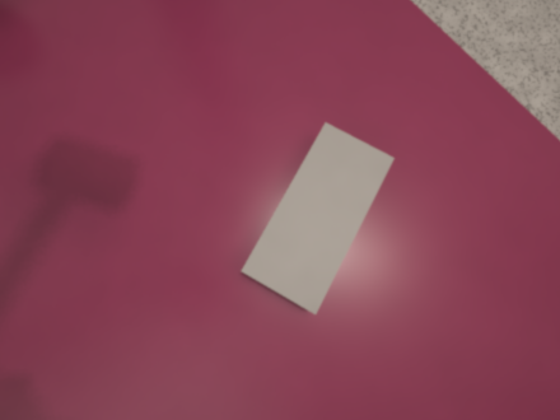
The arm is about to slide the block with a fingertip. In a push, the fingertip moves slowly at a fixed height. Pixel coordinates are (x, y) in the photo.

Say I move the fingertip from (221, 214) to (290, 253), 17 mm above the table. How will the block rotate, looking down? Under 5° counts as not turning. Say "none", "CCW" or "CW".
CCW
